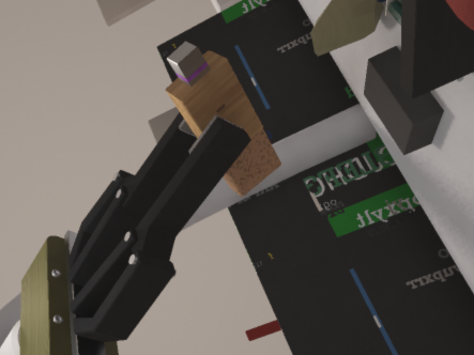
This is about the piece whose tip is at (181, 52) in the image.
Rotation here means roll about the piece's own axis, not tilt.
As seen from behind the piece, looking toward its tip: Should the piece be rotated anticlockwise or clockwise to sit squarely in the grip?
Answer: anticlockwise
